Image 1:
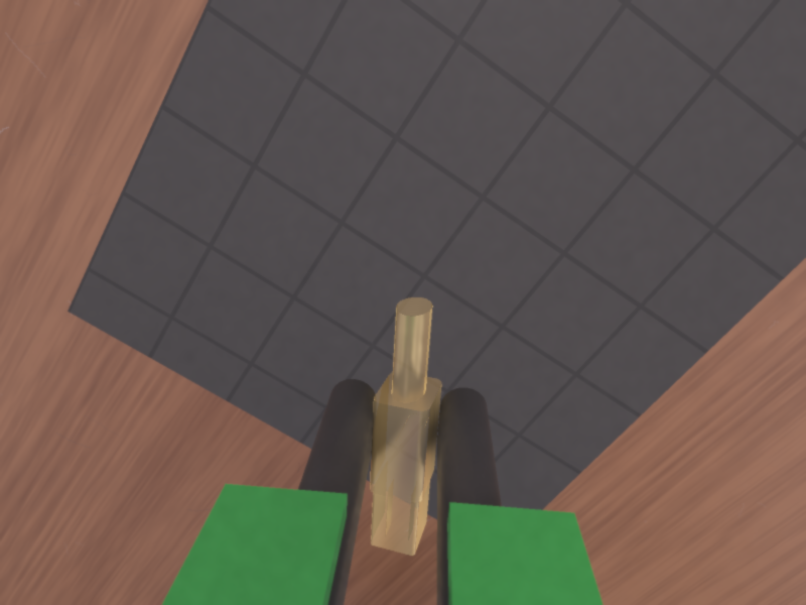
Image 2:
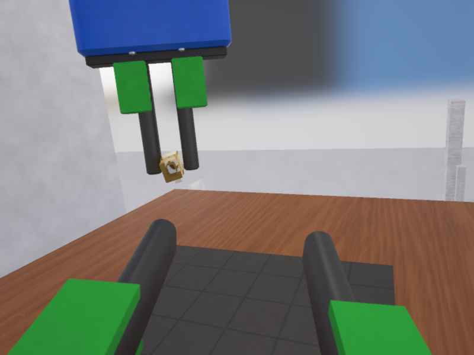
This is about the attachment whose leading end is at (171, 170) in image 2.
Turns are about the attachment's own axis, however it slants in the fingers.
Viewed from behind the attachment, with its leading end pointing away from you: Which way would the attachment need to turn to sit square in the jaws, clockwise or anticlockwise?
Anticlockwise
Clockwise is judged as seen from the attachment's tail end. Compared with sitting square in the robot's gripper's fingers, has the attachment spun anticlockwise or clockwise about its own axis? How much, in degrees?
13° clockwise
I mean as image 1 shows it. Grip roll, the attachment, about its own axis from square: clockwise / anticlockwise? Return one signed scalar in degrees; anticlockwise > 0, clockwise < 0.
-13
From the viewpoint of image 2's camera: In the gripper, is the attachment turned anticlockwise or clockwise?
Anticlockwise
